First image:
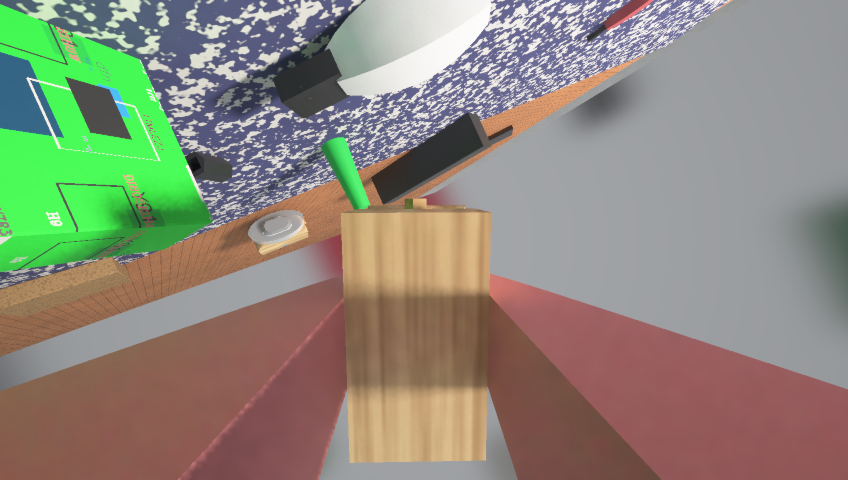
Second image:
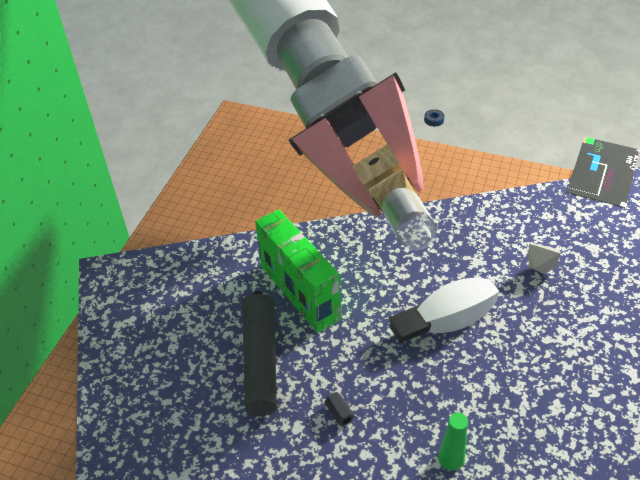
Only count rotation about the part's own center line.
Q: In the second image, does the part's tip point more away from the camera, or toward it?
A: Toward

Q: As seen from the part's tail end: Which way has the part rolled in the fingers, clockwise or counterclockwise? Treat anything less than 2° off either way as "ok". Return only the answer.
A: ok
